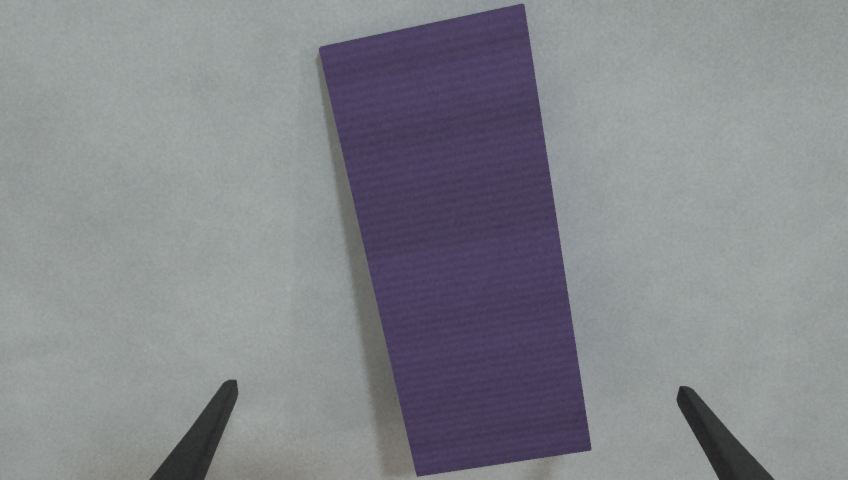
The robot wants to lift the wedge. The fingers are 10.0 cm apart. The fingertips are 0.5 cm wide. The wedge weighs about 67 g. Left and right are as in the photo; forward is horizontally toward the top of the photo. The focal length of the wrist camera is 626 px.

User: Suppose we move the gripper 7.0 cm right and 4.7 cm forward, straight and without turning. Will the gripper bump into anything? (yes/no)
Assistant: no
